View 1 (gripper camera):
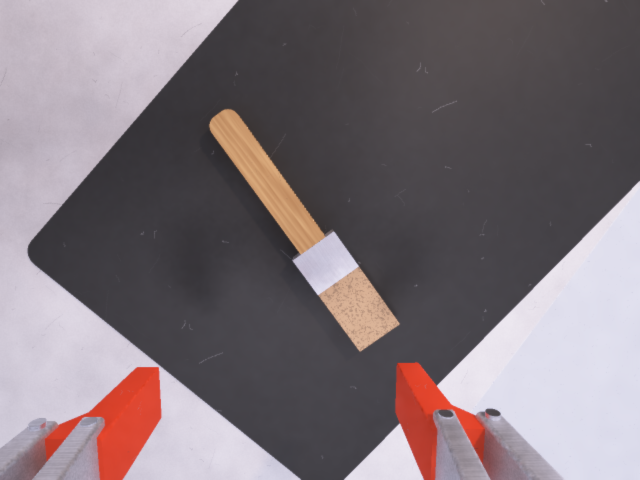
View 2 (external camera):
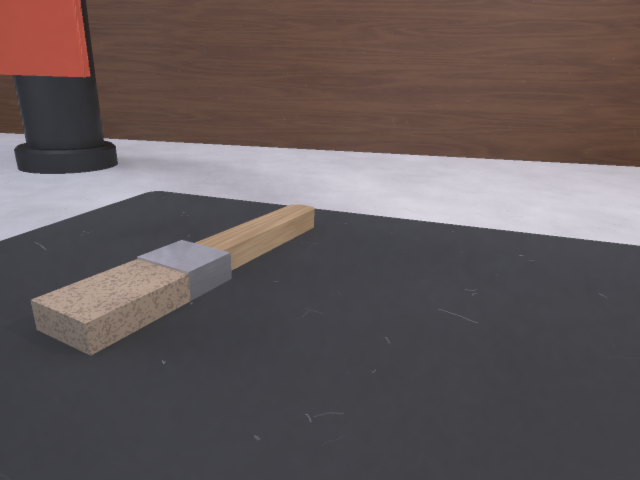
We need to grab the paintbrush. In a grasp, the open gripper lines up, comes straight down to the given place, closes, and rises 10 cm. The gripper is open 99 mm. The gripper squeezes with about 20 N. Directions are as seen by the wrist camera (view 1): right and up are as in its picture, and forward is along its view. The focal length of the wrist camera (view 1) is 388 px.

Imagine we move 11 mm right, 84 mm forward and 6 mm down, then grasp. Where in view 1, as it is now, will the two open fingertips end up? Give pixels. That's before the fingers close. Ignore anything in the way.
(232, 349) and (388, 347)

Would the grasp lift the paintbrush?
No
